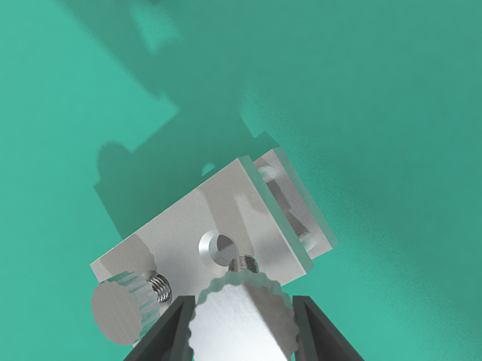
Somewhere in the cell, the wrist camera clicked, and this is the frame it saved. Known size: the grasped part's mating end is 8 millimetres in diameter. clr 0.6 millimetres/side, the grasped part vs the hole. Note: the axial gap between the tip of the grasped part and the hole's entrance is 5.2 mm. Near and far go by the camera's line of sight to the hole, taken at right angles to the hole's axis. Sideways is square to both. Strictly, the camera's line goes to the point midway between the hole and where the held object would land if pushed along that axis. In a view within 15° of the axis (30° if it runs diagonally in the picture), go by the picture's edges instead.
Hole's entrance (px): (218, 252)
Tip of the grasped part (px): (243, 269)
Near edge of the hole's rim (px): (230, 245)
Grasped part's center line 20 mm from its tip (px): (243, 297)
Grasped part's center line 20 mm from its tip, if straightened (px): (199, 300)
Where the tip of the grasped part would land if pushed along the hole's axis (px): (253, 262)

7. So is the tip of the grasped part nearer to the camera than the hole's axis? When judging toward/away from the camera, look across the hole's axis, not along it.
Yes

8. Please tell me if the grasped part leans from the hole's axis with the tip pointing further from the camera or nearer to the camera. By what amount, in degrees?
26° further

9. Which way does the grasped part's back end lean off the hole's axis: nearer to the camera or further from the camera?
Nearer

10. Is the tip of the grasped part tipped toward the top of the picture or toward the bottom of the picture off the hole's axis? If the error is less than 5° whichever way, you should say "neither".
Up
